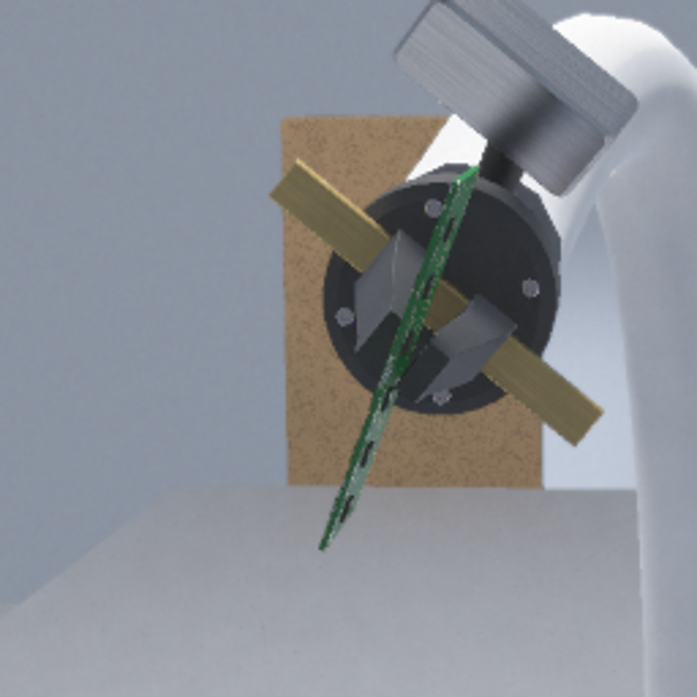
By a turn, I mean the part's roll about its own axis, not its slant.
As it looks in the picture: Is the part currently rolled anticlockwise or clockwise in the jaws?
Anticlockwise
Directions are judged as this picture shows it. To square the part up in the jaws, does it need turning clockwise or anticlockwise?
Clockwise
